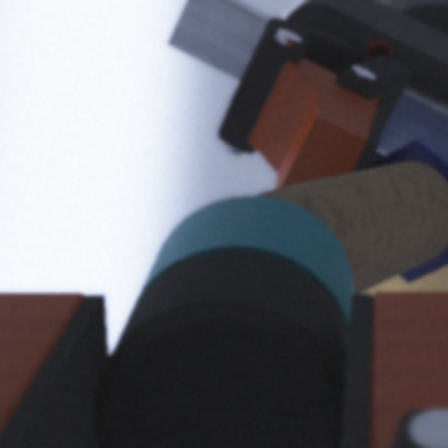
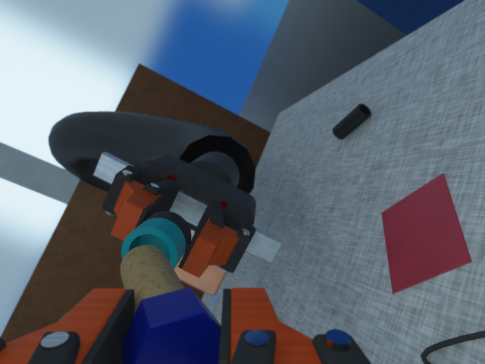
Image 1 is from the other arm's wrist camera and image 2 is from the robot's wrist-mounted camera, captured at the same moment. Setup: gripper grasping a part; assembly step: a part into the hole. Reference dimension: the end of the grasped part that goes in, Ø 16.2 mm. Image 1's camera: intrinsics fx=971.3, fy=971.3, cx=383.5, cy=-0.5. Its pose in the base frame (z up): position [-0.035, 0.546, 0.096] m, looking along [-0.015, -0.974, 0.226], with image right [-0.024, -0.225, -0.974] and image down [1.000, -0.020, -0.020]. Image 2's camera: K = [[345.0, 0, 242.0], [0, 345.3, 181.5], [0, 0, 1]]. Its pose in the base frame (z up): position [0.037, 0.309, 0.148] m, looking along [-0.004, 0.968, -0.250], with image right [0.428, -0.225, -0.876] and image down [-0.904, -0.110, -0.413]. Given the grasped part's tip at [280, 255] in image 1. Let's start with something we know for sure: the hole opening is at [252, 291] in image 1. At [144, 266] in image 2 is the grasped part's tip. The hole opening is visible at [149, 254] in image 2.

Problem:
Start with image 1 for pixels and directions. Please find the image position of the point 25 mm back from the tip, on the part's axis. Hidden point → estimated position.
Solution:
[366, 226]

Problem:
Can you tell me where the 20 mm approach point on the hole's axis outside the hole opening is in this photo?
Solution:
[269, 216]

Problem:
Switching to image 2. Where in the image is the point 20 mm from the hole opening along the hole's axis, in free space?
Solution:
[127, 278]

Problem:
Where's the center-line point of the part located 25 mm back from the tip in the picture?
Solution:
[157, 298]

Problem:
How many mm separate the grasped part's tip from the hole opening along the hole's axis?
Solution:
11.9 mm

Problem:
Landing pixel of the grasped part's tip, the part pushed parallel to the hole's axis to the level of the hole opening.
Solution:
[155, 253]

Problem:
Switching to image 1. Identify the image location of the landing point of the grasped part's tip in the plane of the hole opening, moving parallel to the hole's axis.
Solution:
[271, 304]

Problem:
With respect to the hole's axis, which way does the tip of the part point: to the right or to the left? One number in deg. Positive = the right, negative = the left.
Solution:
-27.7

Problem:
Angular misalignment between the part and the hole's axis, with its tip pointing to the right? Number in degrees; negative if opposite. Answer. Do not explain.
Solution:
-27.7

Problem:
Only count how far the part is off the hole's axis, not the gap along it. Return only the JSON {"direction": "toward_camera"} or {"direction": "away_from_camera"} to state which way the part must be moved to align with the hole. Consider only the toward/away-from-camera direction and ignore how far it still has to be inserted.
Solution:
{"direction": "toward_camera"}

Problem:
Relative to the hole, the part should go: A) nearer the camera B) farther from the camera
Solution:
A

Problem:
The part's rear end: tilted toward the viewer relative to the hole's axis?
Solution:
no

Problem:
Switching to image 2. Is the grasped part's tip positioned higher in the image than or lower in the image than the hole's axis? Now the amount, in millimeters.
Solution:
0.5 mm higher
